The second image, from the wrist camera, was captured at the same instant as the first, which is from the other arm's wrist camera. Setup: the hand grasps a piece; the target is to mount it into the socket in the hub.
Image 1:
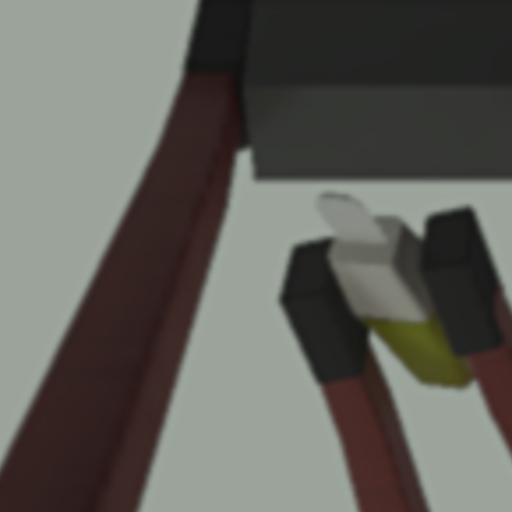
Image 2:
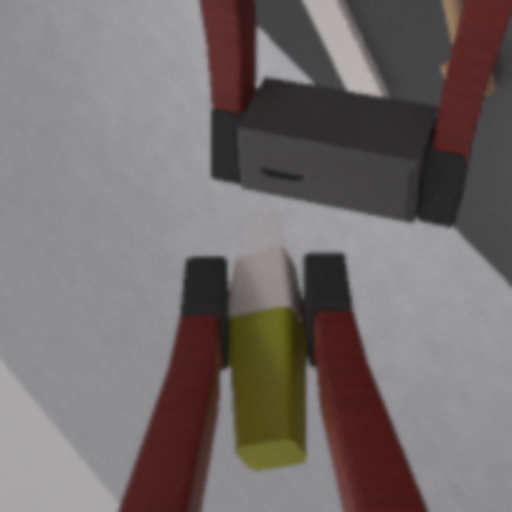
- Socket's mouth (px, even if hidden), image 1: (333,136)
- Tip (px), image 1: (335,195)
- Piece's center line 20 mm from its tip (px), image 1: (390,274)
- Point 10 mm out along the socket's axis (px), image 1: (335,191)
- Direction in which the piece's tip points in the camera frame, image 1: [-0.33, -0.63, -0.70]
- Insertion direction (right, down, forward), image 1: [0.00, -0.75, -0.66]
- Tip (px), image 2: (264,214)
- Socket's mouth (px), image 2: (282,176)
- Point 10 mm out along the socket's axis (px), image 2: (264,214)
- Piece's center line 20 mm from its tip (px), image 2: (266,311)
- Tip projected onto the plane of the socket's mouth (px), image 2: (281,175)
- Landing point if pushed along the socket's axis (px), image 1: (332,138)
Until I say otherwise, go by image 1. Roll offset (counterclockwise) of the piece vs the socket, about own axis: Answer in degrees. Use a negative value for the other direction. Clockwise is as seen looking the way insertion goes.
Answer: +17
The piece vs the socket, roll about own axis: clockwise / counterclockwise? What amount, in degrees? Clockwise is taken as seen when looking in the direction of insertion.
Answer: 17° counterclockwise
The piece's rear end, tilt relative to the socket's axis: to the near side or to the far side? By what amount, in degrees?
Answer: 5° to the far side
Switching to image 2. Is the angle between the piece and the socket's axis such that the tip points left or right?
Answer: Left
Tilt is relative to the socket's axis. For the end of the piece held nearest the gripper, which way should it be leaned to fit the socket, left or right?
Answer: left
